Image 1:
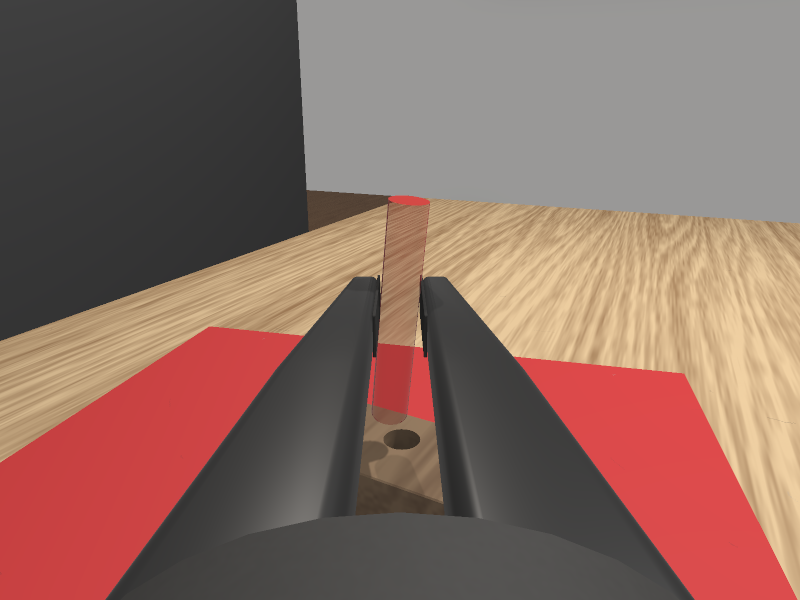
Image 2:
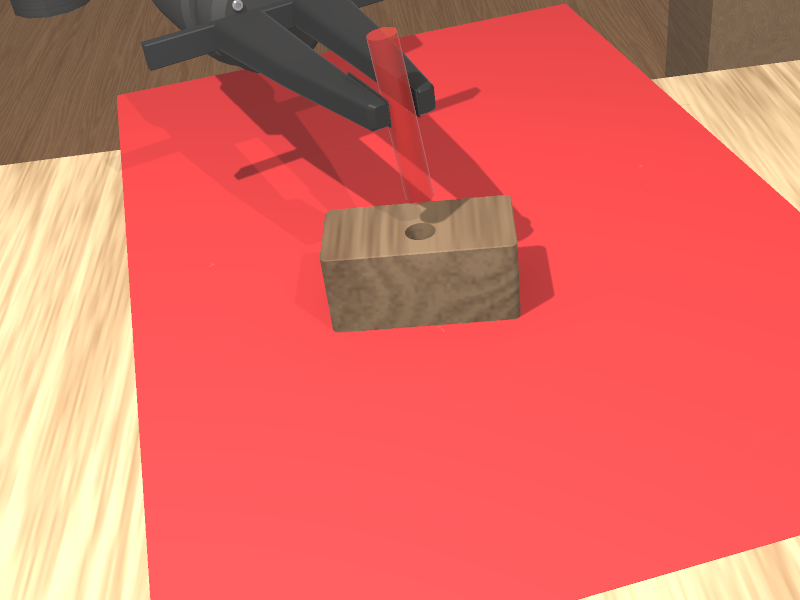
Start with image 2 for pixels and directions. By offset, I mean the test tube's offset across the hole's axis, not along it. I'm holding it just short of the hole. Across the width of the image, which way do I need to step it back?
To the left.
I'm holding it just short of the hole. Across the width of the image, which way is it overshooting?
To the right.
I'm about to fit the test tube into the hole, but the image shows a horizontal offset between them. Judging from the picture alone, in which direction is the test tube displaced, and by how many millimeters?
Right, 1.5 mm.
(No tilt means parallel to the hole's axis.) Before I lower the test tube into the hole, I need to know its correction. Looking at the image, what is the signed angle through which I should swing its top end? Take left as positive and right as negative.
-6.0°
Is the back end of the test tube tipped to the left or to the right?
left
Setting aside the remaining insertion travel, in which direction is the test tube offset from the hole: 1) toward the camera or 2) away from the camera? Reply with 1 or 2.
2
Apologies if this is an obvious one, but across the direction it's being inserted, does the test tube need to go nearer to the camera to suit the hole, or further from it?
nearer
